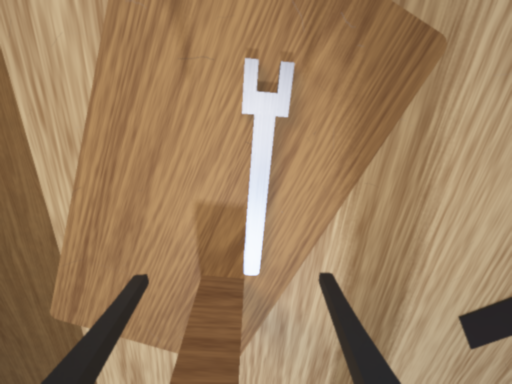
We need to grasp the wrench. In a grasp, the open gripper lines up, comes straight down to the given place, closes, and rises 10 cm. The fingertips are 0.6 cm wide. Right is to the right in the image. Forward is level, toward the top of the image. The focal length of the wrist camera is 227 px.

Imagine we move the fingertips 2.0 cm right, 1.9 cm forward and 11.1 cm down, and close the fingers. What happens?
It's held firmly, and lifts cleanly.

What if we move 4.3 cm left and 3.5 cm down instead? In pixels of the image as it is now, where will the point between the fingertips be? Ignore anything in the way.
(168, 236)

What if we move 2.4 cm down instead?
(237, 246)
